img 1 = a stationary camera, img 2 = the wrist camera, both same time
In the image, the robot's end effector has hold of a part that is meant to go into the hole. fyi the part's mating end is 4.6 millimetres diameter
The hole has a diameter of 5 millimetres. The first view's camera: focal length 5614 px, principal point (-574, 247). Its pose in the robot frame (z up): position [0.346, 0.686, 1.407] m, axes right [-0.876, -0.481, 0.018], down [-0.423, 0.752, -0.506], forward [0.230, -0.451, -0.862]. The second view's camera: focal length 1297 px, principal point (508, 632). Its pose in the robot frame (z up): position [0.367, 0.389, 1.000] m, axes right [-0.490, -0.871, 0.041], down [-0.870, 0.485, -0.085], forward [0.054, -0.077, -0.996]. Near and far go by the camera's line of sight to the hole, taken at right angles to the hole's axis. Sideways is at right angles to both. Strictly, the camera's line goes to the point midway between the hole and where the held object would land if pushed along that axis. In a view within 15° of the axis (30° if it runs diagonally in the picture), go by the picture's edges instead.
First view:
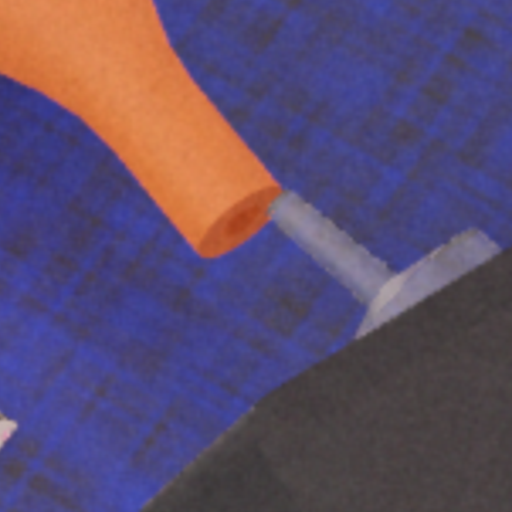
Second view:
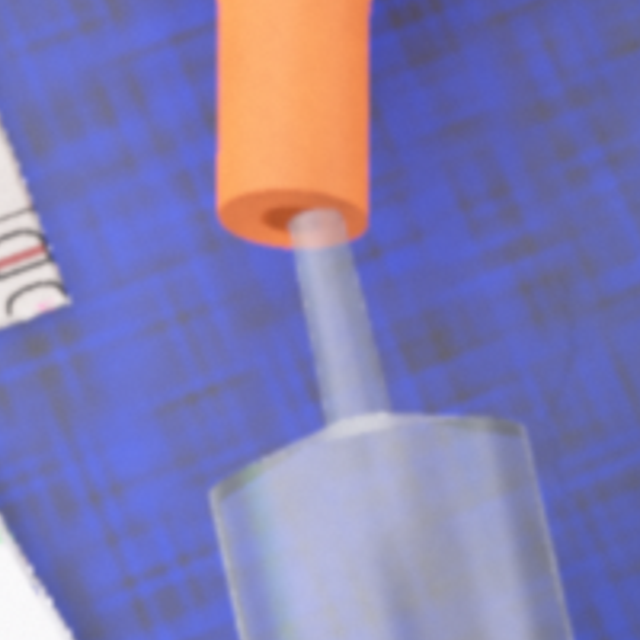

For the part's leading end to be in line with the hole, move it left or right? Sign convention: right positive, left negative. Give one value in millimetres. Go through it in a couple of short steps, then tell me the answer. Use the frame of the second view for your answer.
Tip at (315, 220), hole at (294, 220)
Gap along the axis ≈ 2.2 mm
Pushed straight in, it lands at (315, 189)
Its miss has a component of 21.5 px right
Scale that way ≈ 14.13 px/mm
Offset = 21.5 / 14.13 = 1.5 mm
So: -1.5

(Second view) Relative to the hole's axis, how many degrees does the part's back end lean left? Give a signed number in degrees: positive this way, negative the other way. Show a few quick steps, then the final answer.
Tip at (315, 220)
20 mm back along its center line: (377, 499)
If it were straight, that would be at (315, 504)
The difference has a component of 62.0 px right
At about 14.67 px/mm, that's 62.0 / 14.67 = 4.2 mm
Its back end leans asin(4.2 / 20) = 12° that way, so its tip points left
So: -12

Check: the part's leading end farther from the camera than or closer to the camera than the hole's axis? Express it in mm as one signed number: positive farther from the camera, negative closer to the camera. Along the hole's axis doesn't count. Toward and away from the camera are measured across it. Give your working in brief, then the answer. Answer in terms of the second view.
The second view: tip at (315, 220), hole at (294, 220)
The first view: tip at (277, 201), hole at (240, 222)
Let g be the gap along the axis, d the offset away from the second view's camera, and s the offset to the right in the second view
s ≈ 1.5 mm
In the second view it looks -0.1 mm out along the axis: 0.93 g + 0.38 d = -0.1
In the first view it looks 4.2 mm across the axis (right is positive): -0.53 d + 0.85 s = 4.2
Solving: g = 2.1 mm, d = -5.5 mm
So: -5.5
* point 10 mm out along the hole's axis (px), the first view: (298, 292)
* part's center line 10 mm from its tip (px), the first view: (350, 264)
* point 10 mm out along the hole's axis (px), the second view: (293, 352)
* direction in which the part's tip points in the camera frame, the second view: [-0.22, -0.98, 0.03]
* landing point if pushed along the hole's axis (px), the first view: (264, 186)

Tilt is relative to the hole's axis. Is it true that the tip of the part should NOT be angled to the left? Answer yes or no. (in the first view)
yes
